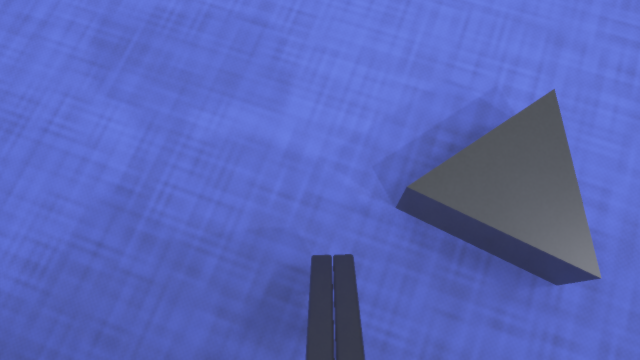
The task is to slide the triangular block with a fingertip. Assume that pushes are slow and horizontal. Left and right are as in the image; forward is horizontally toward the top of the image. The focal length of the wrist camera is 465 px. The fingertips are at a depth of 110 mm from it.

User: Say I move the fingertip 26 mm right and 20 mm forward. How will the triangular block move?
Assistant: It slides, and turns clockwise by about 20° (seen from above).

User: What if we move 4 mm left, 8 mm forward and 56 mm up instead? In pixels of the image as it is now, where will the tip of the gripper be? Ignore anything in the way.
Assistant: [303, 177]
